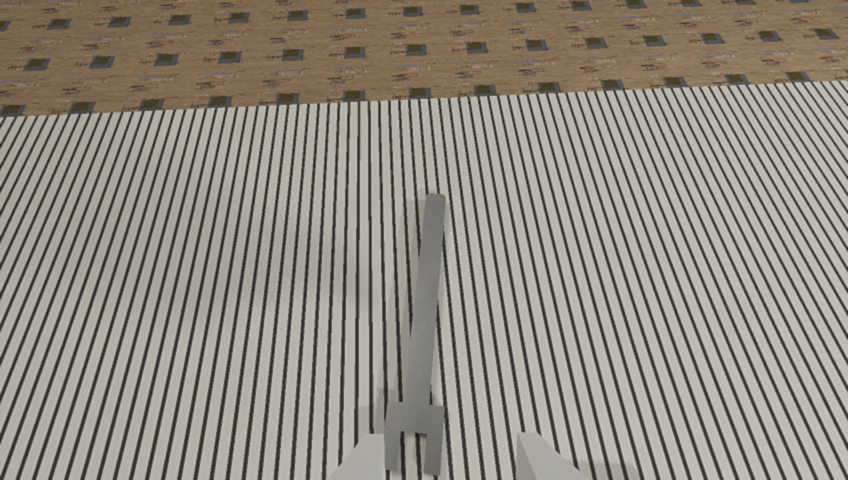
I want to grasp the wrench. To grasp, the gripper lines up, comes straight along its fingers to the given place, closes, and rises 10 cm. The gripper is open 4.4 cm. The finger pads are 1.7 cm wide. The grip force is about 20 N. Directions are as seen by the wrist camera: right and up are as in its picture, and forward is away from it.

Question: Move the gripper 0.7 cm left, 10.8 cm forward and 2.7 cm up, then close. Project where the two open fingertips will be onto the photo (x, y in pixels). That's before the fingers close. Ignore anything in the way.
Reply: (391, 313) and (463, 312)

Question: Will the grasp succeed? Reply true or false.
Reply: false
